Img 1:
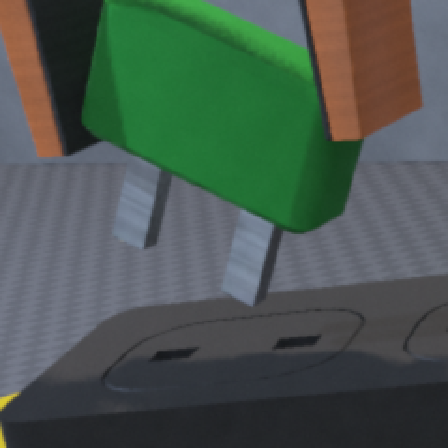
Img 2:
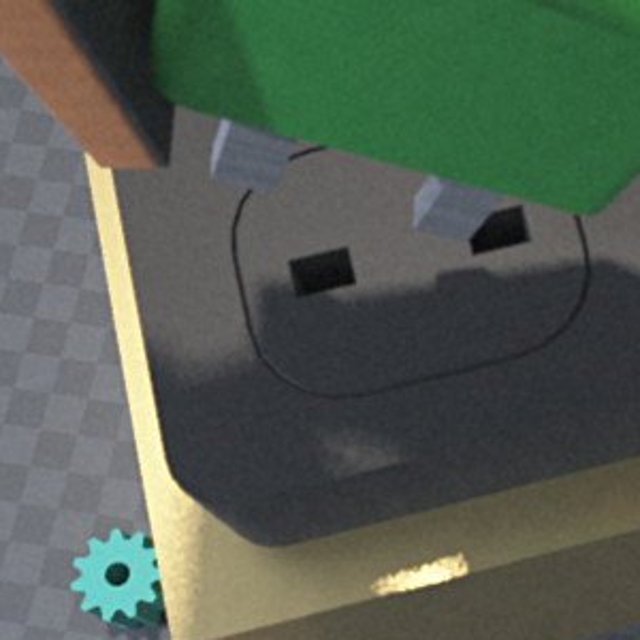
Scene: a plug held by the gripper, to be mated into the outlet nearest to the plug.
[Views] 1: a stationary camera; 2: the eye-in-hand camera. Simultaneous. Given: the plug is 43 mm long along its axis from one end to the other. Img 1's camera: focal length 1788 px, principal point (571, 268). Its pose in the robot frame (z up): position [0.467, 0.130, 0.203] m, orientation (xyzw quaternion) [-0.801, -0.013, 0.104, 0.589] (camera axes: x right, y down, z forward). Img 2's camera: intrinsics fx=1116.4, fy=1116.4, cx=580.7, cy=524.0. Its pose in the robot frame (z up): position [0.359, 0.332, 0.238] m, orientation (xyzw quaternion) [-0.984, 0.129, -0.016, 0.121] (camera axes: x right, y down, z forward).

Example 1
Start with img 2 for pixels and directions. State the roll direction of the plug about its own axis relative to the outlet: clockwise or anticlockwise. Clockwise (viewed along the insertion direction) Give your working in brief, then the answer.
Across its tip, its midline runs from (211, 164) to (465, 228)
Matched to the outlet, that would run from (213, 196) to (462, 199)
So it's rolled about 15° clockwise
Answer: clockwise

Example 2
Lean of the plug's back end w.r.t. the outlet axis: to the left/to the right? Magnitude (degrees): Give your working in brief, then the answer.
Tip at (344, 198)
30 mm back along its center line: (441, 31)
If it were straight, that would be at (270, 9)
The difference has a component of 155.2 px to the right
At about 11.76 px/mm, that's 155.2 / 11.76 = 13.2 mm
Its back end leans asin(13.2 / 30) = 26° that way, so its tip points to the left
Answer: 26° right
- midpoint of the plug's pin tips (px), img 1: (188, 269)
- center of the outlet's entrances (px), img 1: (235, 348)
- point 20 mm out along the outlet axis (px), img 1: (210, 235)
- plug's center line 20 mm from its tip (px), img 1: (212, 163)
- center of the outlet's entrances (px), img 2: (410, 251)
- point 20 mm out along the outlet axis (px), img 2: (382, 159)
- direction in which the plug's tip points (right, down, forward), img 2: [-0.46, 0.23, 0.86]
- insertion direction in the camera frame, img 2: [0.00, 0.24, 0.97]
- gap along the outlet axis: 14.6 mm
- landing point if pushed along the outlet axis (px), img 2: (369, 260)
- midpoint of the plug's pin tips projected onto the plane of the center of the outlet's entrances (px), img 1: (206, 350)
